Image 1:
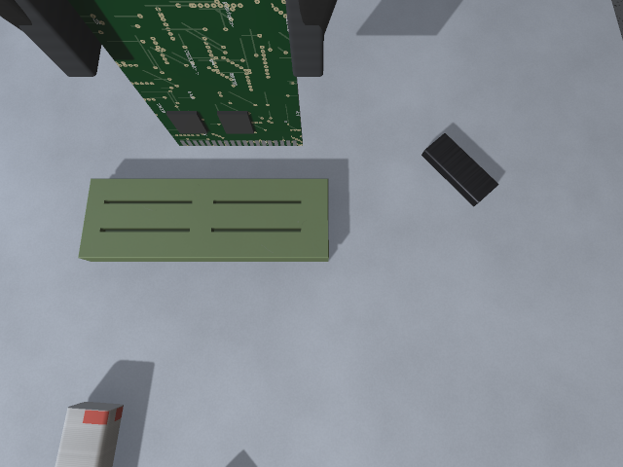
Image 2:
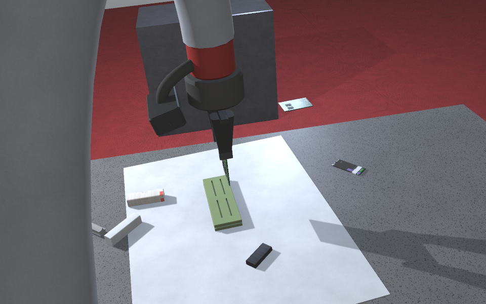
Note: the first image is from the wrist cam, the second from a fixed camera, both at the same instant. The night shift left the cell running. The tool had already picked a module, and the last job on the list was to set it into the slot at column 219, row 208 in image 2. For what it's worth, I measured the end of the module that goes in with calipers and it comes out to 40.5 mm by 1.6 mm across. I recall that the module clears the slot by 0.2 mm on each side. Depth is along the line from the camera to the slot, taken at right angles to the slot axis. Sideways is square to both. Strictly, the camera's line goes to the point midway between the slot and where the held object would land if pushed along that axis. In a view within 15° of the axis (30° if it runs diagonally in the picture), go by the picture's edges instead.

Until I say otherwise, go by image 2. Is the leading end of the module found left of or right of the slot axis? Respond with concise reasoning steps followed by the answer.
Leading end at (226, 177), slot at (219, 208)
Gap along the axis ≈ 52.4 mm
Pushed straight in, it lands at (230, 207)
Its miss has a component of 11.2 px right
Scale that way ≈ 0.71 px/mm
Offset = 11.2 / 0.71 = 15.8 mm
Answer: right
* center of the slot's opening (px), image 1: (256, 229)
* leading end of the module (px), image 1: (241, 144)
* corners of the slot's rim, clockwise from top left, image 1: (211, 227), (301, 227), (301, 231), (211, 231)
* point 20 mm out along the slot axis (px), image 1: (248, 217)
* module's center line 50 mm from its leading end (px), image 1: (191, 26)
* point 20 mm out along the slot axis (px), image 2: (217, 197)
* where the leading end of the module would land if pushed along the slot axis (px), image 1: (264, 197)
